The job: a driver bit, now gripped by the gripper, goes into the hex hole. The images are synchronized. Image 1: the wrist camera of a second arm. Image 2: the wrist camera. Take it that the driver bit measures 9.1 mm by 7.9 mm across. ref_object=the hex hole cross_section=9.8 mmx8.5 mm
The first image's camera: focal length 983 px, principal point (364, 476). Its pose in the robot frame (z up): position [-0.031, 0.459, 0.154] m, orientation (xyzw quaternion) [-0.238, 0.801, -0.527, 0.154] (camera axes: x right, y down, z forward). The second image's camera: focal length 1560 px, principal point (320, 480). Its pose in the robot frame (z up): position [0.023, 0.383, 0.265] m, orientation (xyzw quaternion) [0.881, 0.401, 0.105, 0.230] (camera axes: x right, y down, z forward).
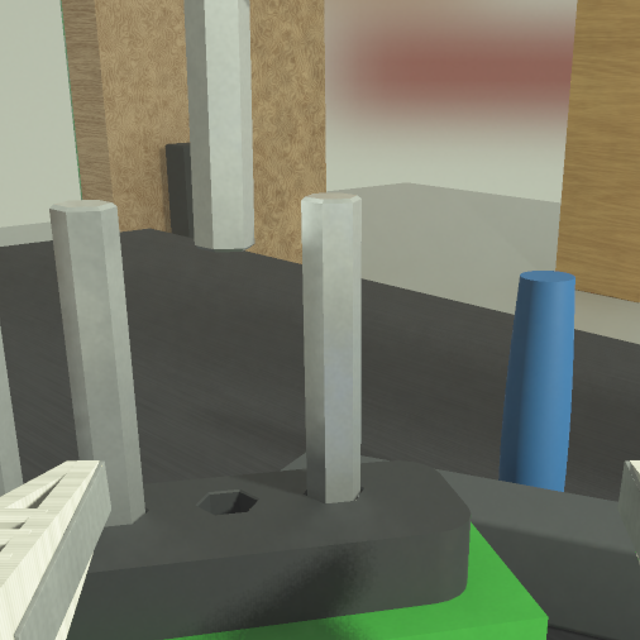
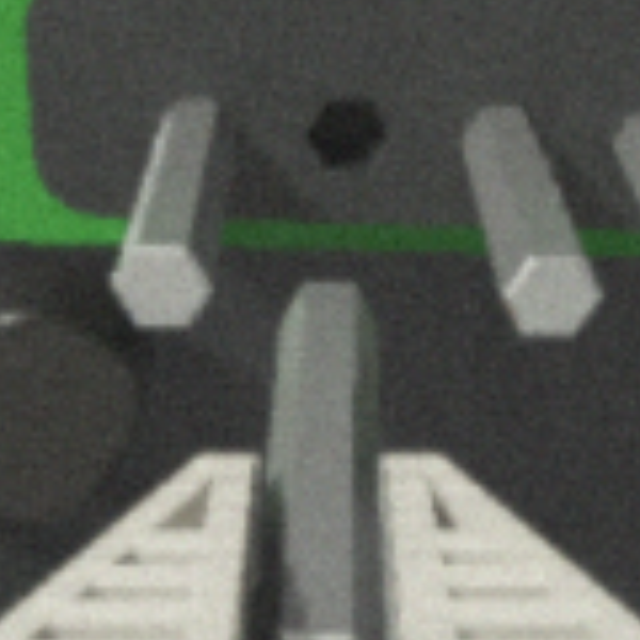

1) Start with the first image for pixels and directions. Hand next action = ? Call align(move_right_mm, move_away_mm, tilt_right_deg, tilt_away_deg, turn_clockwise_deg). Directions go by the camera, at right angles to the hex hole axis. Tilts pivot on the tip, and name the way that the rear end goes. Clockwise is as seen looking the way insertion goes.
align(-1.7, -6.1, -1, -1, 1)
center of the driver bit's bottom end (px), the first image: (225, 248)
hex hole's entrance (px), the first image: (227, 501)
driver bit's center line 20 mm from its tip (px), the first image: (220, 107)
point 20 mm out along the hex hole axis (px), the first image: (221, 384)
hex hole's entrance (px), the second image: (349, 137)
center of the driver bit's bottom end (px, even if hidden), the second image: (329, 318)
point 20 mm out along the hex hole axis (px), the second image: (352, 194)
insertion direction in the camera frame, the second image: [0.00, -0.49, 0.87]
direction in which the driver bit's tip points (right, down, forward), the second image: [0.02, -0.49, 0.87]
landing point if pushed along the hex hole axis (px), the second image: (327, 186)
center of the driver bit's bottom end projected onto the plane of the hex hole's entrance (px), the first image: (237, 486)
